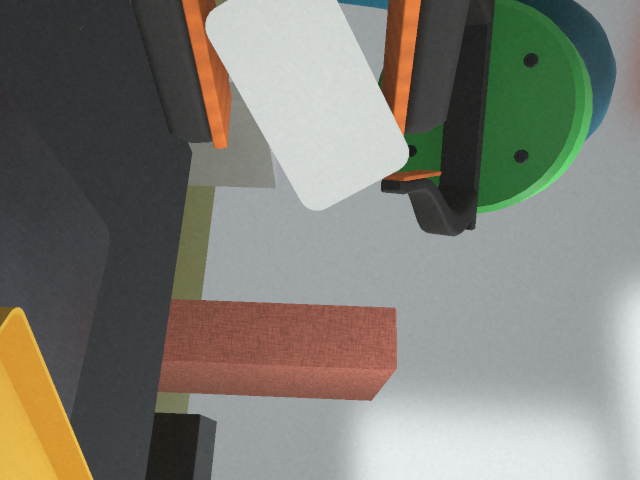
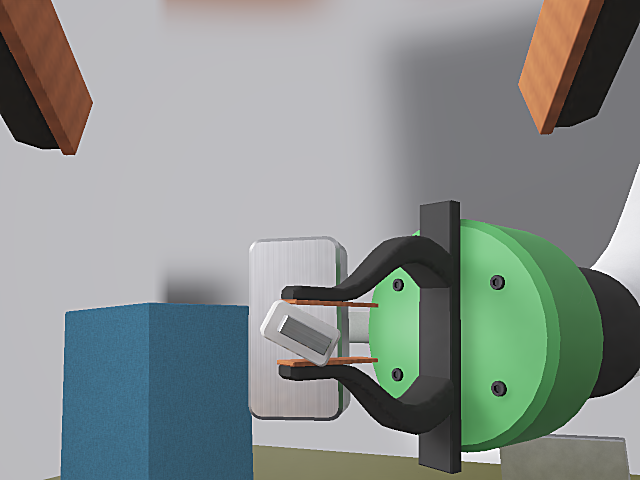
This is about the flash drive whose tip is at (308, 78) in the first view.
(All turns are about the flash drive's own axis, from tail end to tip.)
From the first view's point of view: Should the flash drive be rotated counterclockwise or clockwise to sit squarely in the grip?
clockwise

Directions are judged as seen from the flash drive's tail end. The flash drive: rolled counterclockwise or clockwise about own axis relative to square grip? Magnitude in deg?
counterclockwise, 26°
